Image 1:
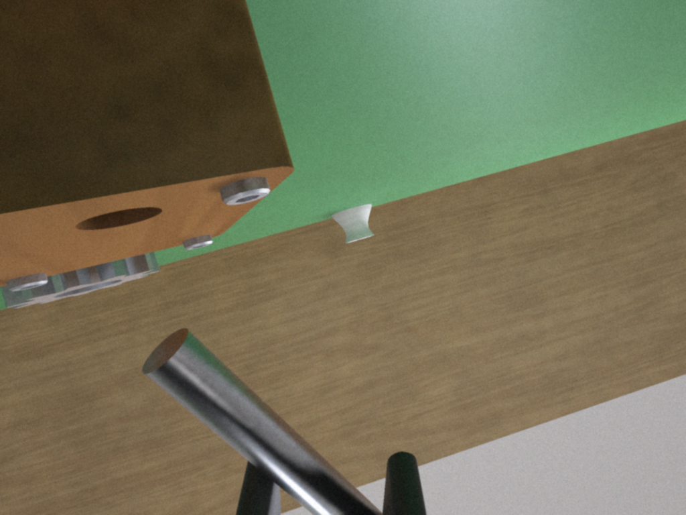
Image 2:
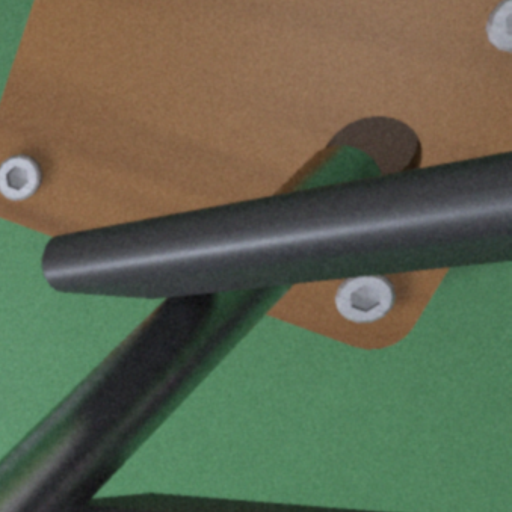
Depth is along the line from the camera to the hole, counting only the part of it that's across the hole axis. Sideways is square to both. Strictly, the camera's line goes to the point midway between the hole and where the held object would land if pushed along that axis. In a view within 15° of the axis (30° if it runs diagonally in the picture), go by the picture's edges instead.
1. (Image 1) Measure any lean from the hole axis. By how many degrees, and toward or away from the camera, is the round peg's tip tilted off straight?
15 degrees, toward the camera.
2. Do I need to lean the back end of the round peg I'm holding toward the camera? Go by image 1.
Yes.
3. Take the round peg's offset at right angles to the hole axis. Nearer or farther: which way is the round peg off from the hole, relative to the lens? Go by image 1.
Farther
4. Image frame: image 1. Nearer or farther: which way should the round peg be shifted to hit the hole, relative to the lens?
Nearer
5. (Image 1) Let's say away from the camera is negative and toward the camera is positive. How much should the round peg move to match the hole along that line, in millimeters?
+2.0 mm
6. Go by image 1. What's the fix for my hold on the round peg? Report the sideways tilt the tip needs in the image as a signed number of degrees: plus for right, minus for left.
28°
